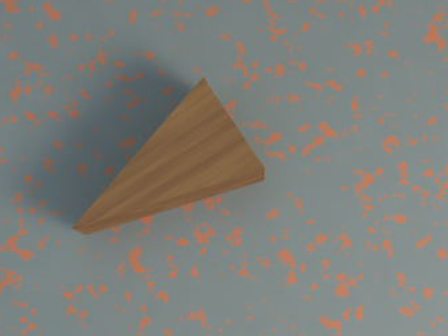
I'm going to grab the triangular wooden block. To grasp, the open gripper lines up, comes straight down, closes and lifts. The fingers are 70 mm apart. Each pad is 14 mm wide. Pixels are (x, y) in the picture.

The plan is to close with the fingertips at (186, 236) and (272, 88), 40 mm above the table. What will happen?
The fingers miss it, and close on air.
